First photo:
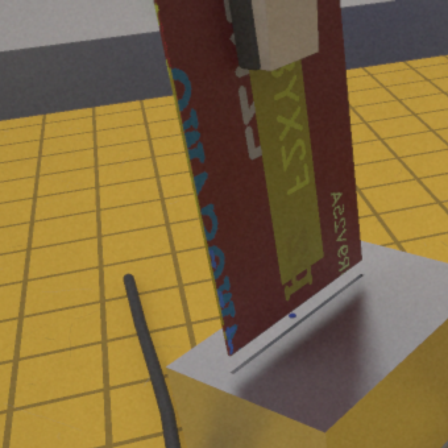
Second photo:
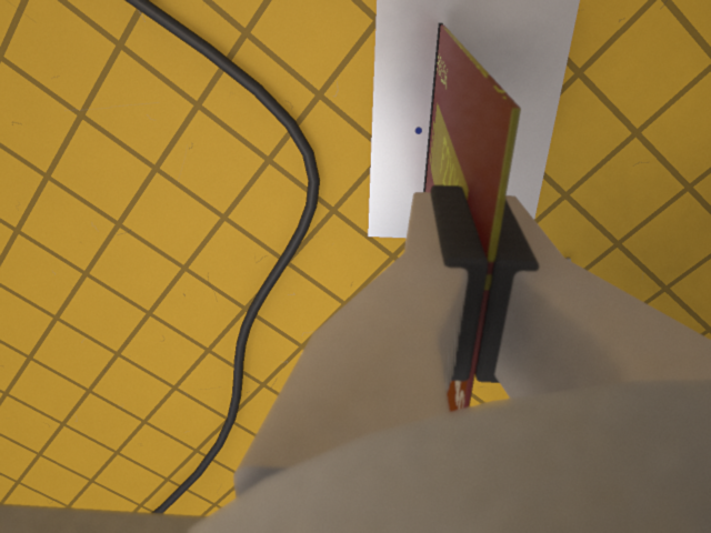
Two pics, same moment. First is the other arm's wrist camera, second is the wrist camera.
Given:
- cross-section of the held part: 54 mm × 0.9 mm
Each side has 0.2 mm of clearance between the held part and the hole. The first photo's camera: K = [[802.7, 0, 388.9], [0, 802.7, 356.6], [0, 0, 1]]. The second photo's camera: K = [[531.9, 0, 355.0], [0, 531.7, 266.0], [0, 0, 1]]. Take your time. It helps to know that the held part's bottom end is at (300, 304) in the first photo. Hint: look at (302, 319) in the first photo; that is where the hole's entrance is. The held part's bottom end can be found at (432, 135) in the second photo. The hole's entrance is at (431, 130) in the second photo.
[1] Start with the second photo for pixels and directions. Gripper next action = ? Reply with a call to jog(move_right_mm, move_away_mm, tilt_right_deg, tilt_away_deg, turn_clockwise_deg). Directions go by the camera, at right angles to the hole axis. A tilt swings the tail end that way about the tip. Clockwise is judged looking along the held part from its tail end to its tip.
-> jog(-0.1, 0.1, 0, 0, 0)
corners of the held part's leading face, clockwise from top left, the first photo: (231, 353), (357, 262), (359, 262), (234, 354)
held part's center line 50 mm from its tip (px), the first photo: (274, 112)
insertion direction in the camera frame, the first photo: [0.06, 0.82, 0.58]
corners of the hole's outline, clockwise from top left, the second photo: (438, 27), (443, 27), (425, 217), (420, 217)
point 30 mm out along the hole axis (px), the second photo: (440, 167)
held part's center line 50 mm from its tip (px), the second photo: (451, 209)
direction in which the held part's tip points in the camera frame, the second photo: [0.05, -0.49, 0.87]
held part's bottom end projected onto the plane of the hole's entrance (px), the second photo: (431, 130)
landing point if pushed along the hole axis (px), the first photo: (303, 319)
